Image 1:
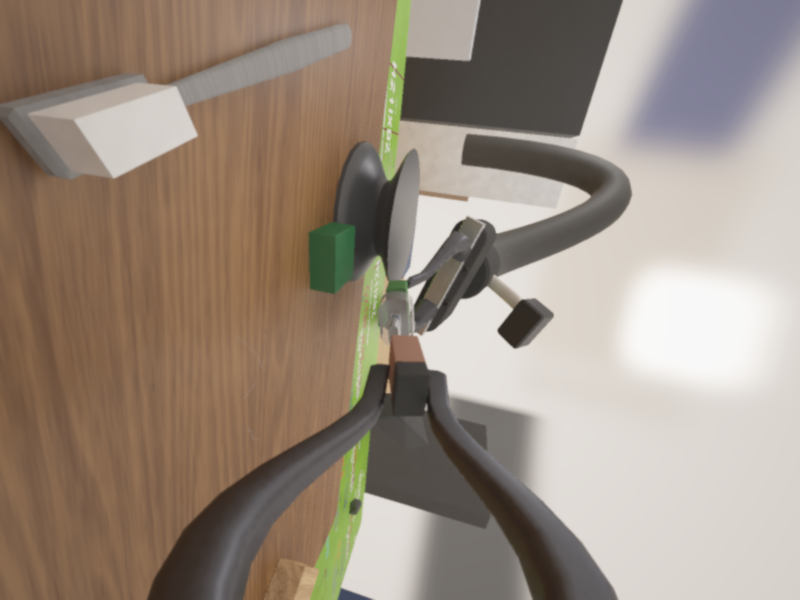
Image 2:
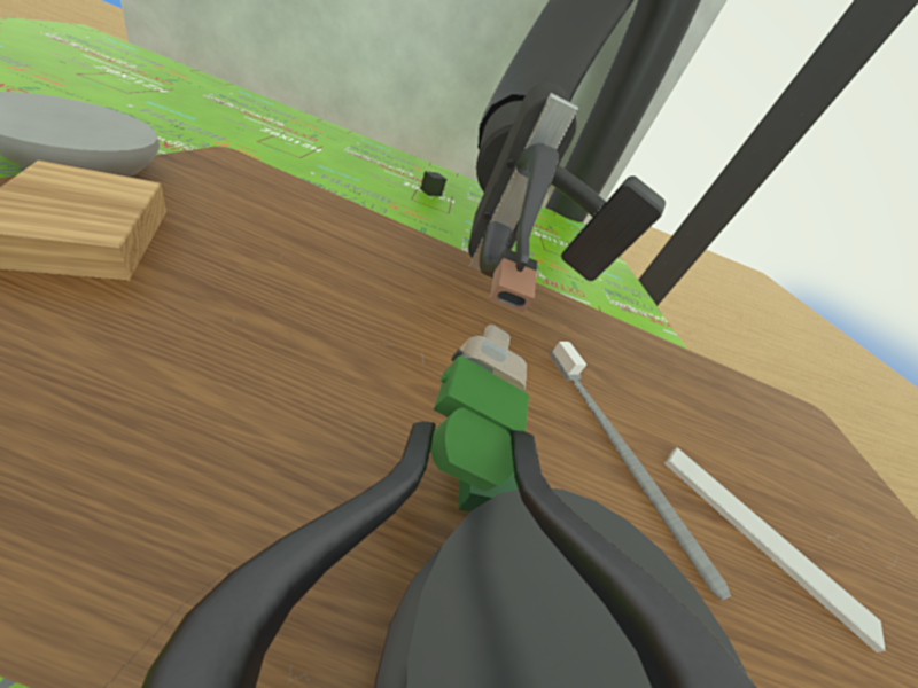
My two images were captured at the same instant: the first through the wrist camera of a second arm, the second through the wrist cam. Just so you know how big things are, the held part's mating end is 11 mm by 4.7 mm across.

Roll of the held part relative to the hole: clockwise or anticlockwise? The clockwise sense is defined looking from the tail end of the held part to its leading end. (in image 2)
Clockwise

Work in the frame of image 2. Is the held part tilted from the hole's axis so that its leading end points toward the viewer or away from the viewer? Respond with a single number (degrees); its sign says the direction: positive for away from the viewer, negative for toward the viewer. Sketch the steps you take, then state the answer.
If it were straight, the held part would be seen about 54° from end-on
It's seen about 42° from end-on
Its tail end leans 54 - 42 = 12° toward the viewer, so its leading end points away from the viewer
Answer: 12

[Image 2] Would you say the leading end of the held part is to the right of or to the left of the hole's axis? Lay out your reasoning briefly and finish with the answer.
Leading end at [497, 332], hole at [511, 299]
Gap along the axis ≈ 18.4 mm
Pushed straight in, it lands at [503, 299]
Its miss has a component of 8.3 px to the left
Scale that way ≈ 2.3 px/mm
Offset = 8.3 / 2.3 = 3.6 mm
Answer: Left

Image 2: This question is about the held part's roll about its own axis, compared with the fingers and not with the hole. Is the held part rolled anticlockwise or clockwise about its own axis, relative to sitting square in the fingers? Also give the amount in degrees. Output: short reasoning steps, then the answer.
Across its leading end, its midline runs from [487, 326] to [508, 338]
Square in the fingers, that would run from [485, 330] to [510, 334]
So it's rolled about 28° clockwise
Answer: Clockwise, 28°

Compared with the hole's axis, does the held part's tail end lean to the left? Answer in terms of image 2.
Yes

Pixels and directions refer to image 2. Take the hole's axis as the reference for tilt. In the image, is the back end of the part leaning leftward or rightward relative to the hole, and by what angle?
Leftward, 2°
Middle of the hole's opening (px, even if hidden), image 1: [402, 354]
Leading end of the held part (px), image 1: [393, 336]
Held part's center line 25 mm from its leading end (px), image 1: [397, 316]
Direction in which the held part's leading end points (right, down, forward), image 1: [-0.06, 0.31, -0.95]
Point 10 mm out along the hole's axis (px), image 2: [509, 316]
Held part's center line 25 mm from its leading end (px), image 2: [488, 378]
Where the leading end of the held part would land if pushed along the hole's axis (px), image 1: [397, 360]

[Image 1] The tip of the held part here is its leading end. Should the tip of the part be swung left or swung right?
It should be swung right.

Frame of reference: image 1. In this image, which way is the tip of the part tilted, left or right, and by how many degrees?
Left, 8 degrees
